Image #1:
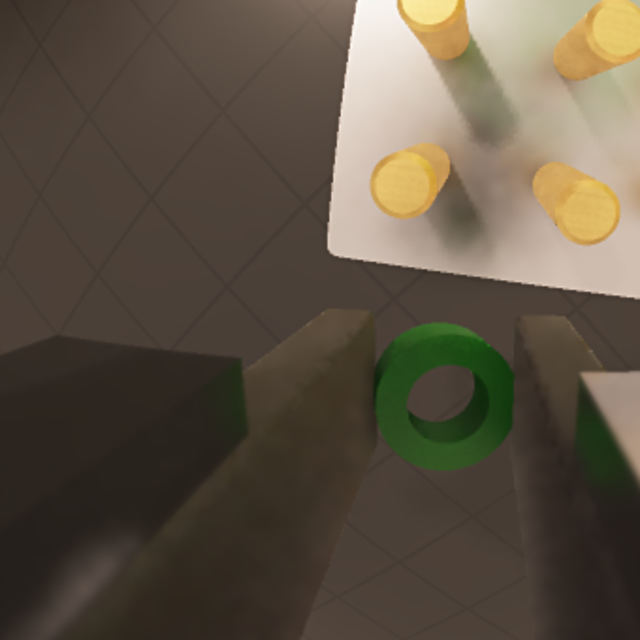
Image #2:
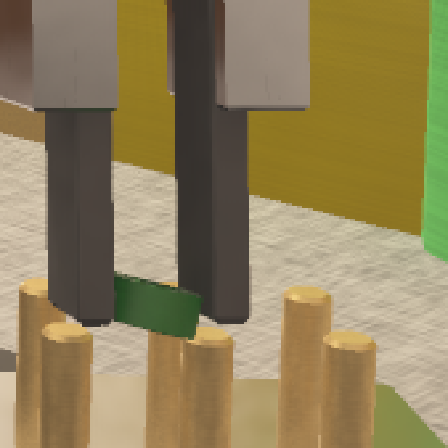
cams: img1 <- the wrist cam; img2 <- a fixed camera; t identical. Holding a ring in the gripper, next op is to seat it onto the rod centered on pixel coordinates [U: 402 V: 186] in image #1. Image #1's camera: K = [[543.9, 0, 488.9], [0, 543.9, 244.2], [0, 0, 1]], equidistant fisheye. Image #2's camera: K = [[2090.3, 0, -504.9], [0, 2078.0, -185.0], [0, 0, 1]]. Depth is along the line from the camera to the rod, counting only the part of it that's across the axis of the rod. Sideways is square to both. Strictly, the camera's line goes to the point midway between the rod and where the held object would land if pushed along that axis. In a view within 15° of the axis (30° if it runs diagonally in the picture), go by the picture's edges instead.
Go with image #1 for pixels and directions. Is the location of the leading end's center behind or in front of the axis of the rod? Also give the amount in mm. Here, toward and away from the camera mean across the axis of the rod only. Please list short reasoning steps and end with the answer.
Image #1: leading end at [437, 386], rod at [402, 186]
Image #2: leading end at [144, 325], rod at [67, 329]
Let g be the gap along the axis, d the offset away from image #1's camera, and s the offset to the right in image #1
s ≈ 17.2 mm
In image #1 it looks 16.6 mm out along the axis: 0.18 g + 0.85 d - 0.49 s = 16.6
In image #2 it looks 2.2 mm out along the axis: 0.94 g - 0.33 d - 0.01 s = 2.2
Solving: g = 12.0 mm, d = 26.9 mm
=> 26.9 mm behind
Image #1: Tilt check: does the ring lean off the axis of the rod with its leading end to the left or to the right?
left
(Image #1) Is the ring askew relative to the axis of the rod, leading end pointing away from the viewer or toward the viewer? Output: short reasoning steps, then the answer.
Leading end at [437, 386]
10 mm back along its center line: [449, 406]
If it were straight, that would be at [432, 417]
The difference has a component of 14.6 px toward the viewer
At about 5.81 px/mm, that's 14.6 / 5.81 = 2.5 mm
Its rear end leans asin(2.5 / 10) = 14° that way, so its leading end points away from the viewer
=> away
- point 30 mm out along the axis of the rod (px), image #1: [366, 216]
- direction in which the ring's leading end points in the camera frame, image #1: [-0.26, -0.04, 0.96]
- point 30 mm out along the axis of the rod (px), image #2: [71, 206]
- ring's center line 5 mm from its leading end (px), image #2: [148, 303]
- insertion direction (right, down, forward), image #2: [0.00, 0.99, 0.11]
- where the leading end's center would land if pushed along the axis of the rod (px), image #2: [142, 377]
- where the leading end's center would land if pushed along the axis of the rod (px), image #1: [442, 356]
